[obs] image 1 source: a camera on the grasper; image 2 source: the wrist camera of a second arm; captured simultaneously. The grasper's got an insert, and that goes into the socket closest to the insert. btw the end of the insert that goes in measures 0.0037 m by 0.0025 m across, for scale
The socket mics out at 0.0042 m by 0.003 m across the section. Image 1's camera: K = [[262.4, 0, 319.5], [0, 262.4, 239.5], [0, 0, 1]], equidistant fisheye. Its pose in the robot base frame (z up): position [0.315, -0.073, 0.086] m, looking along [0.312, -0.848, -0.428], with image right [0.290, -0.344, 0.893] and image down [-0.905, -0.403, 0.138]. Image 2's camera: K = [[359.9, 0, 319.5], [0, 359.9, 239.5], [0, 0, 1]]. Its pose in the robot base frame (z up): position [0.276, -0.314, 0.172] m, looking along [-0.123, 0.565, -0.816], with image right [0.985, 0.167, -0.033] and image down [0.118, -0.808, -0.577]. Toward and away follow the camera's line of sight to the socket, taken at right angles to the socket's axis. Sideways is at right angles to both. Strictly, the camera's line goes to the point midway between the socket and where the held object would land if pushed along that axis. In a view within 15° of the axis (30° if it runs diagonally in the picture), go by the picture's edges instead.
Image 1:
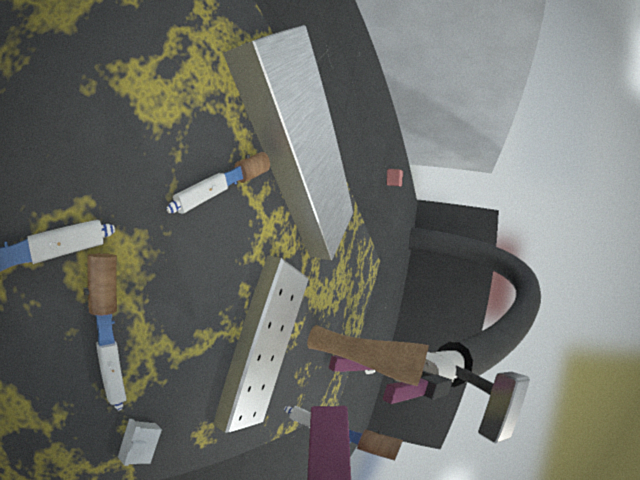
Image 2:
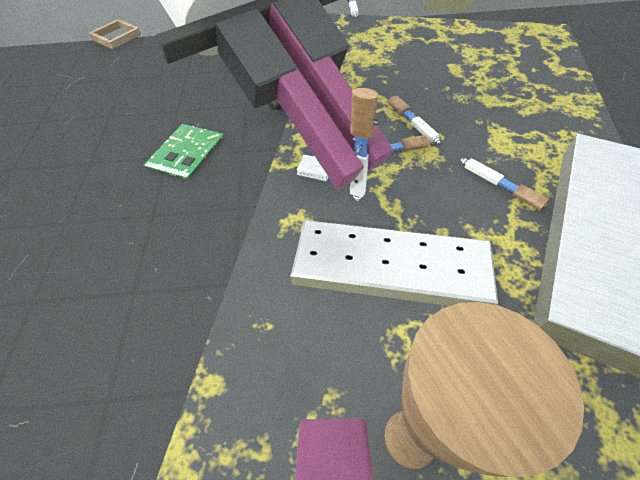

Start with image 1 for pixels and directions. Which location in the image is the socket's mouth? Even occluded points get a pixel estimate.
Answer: (249, 389)
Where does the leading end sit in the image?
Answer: (285, 408)
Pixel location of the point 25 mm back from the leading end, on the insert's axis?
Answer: (331, 428)
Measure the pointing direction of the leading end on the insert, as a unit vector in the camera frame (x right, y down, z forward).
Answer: [-0.88, -0.12, 0.46]
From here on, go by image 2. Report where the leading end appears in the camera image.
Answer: (356, 199)
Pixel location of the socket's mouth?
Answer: (352, 236)
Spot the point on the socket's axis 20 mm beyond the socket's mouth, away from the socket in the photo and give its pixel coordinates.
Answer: (353, 212)
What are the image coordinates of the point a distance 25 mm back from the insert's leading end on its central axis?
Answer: (359, 160)
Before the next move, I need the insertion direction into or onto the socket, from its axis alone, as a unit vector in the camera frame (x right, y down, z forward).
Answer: [0.03, 0.58, 0.82]
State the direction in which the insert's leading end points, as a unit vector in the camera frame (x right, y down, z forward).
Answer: [0.03, 0.61, 0.79]
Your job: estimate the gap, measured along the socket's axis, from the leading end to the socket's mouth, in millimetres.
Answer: 25.4
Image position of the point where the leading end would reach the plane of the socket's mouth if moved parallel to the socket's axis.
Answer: (354, 229)
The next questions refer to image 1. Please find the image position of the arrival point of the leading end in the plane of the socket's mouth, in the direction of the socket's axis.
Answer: (244, 388)
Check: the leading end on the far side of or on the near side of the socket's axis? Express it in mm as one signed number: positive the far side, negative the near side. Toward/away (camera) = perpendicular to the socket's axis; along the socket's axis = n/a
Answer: -4.6
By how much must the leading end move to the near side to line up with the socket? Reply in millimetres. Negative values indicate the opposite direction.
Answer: -4.6
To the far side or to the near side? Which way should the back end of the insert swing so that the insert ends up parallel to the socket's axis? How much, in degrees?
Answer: 2.0° to the far side
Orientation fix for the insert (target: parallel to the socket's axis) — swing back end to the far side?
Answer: Yes
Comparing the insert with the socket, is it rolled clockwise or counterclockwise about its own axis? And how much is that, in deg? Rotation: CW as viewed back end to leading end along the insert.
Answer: Hard to tell from this view: somewhere between 51.0° clockwise and 9.0° clockwise. A closer look or another angle would help.
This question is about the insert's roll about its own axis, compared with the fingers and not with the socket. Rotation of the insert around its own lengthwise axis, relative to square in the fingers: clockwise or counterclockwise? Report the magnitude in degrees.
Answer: Hard to tell from this view: probably between 4.0° counterclockwise and 46.0° counterclockwise. I'd look again from closer, or from another side.
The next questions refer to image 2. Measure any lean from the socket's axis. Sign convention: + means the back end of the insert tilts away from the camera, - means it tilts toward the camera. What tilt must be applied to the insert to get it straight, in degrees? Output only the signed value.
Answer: -2.2
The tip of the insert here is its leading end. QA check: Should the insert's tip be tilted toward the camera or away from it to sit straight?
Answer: The tip should be tilted 2.2° away from the camera.
